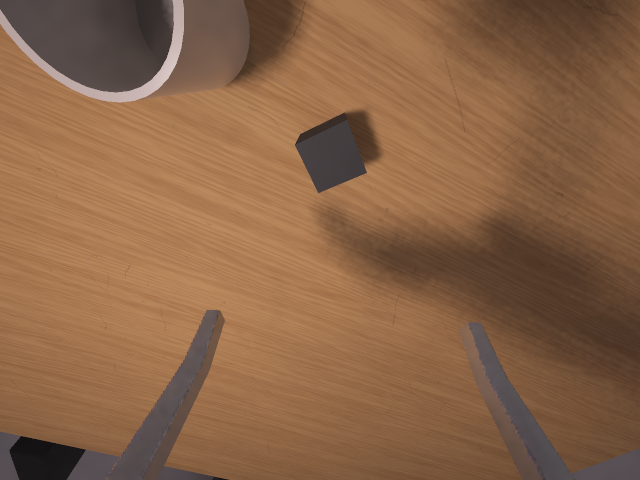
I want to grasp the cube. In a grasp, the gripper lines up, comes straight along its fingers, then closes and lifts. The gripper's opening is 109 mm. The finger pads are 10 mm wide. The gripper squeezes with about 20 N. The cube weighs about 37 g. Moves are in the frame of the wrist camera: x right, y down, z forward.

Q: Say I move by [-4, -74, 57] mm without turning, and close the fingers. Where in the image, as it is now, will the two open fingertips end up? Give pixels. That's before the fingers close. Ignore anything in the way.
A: [247, 180] and [410, 187]

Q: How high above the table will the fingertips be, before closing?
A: 33 mm

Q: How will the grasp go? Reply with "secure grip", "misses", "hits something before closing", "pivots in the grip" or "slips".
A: slips

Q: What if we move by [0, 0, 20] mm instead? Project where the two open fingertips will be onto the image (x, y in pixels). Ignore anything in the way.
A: [236, 305] and [442, 314]

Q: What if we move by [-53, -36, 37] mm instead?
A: [156, 237] and [340, 245]
